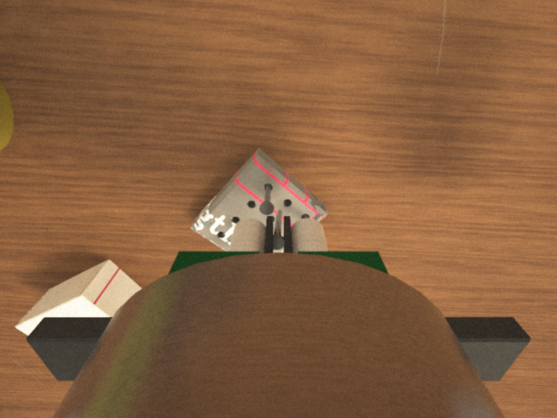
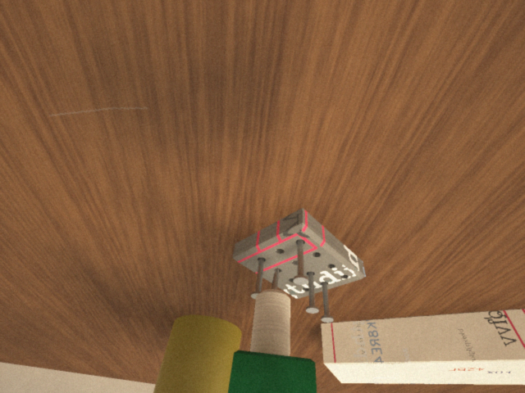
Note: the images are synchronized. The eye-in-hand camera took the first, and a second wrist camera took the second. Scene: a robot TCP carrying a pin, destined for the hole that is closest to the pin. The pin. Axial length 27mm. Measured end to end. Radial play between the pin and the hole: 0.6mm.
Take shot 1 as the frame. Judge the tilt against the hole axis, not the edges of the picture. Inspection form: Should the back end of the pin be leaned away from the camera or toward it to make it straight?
The back end should be leaned 6° away from the camera.
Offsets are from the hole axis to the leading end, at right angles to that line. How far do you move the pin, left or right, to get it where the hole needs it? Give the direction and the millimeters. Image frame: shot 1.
3.4 mm right
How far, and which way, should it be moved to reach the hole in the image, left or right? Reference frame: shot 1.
3.4 mm right
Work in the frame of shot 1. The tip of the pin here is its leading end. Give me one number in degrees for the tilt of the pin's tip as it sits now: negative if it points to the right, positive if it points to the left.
-2°
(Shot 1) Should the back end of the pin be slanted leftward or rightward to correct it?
It should be slanted rightward.
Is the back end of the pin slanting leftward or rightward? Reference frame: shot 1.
It slants leftward.
